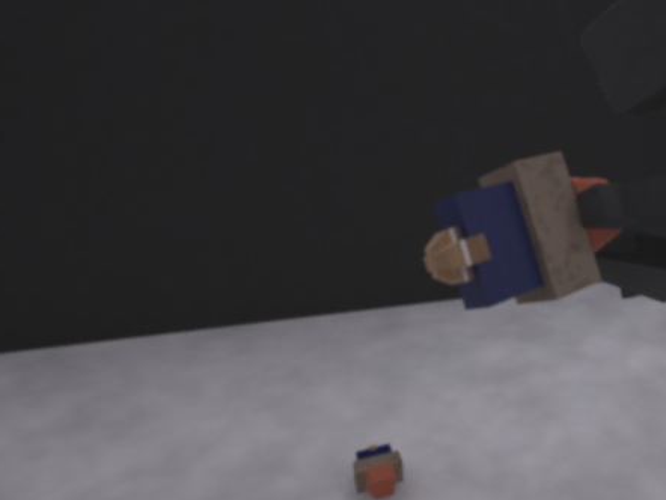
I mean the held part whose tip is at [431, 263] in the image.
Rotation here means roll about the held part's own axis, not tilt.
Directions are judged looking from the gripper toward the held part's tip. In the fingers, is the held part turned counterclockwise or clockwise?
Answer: Counterclockwise
